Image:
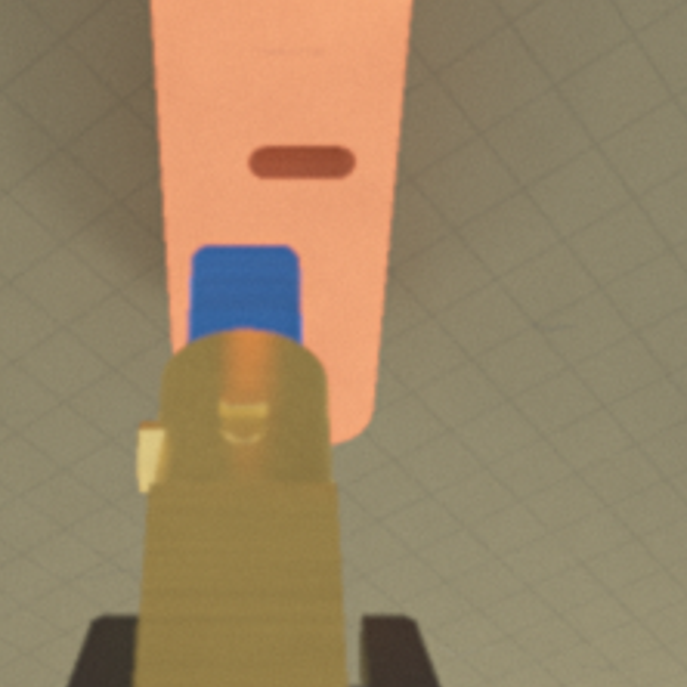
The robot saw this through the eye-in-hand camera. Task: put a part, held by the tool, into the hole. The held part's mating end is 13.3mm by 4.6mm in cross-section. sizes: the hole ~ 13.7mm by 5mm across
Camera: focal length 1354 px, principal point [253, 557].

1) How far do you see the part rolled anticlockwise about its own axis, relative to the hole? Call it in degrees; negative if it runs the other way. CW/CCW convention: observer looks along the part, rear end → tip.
0
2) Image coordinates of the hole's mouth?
[301, 163]
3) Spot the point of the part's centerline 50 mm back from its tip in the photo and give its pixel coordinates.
[243, 584]
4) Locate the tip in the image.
[245, 258]
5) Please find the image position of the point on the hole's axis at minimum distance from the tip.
[304, 239]
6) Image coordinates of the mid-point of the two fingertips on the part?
[253, 629]
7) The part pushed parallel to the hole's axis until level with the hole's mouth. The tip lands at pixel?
[246, 182]
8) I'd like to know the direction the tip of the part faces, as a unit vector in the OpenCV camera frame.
[0.00, -0.77, 0.63]
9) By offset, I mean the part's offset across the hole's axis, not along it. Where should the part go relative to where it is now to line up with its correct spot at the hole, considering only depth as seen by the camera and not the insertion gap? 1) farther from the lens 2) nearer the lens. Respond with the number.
2
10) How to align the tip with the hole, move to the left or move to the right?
right
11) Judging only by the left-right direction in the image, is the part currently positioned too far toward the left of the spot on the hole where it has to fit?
Yes
